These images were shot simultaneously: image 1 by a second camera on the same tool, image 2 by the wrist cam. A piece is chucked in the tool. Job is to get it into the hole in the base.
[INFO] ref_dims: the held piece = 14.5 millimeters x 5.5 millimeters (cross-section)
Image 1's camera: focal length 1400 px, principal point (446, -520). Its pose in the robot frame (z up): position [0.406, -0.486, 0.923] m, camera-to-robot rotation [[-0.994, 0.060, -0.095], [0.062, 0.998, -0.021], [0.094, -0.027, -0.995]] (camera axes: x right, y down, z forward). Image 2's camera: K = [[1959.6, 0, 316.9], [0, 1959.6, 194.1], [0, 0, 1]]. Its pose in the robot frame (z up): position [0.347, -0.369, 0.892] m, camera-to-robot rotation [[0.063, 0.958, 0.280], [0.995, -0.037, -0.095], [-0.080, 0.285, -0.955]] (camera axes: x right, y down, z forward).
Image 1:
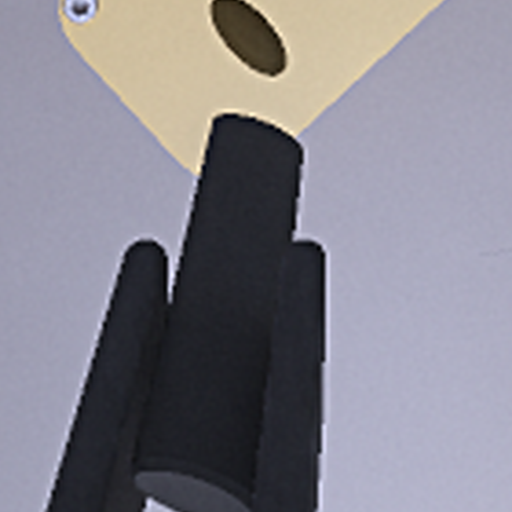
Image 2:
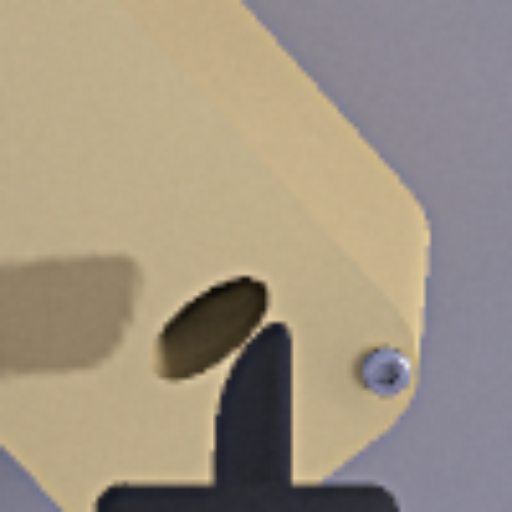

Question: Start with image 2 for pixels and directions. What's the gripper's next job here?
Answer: Swing the piece's tail end 6° left, pivoting on its tip. Roll it 25° clockwise, as seen from its tail end. Shift the piece 6.2 mm left and 4.6 mm to the far side. Then push it straight in.
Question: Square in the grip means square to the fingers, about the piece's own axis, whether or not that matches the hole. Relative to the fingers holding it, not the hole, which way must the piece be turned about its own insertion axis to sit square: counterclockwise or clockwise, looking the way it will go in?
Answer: Counterclockwise
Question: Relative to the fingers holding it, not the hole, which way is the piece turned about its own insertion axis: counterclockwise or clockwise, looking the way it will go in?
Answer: Clockwise
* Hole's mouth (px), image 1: (248, 35)
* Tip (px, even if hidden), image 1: (258, 135)
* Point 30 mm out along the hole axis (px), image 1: (238, 113)
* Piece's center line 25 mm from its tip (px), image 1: (240, 237)
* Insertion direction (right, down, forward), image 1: [-0.09, 0.03, 1.00]
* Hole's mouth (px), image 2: (208, 329)
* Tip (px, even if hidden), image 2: (253, 381)
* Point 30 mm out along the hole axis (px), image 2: (167, 439)
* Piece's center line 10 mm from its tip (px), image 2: (252, 425)
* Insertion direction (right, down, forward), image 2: [0.08, -0.28, 0.96]
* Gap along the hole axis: 20.5 mm
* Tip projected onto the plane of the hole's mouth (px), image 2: (274, 310)
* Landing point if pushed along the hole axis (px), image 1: (263, 80)
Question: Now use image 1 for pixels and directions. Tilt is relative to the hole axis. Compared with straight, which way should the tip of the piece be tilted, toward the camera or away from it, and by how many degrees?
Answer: Away from the camera, 6°
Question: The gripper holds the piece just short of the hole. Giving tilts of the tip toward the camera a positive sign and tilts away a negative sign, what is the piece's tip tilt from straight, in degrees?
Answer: +6°
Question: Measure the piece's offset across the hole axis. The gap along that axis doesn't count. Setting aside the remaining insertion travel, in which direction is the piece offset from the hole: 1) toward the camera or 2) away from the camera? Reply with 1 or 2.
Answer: 2
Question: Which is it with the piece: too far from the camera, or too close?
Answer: Too far from the camera, 7.0 mm.
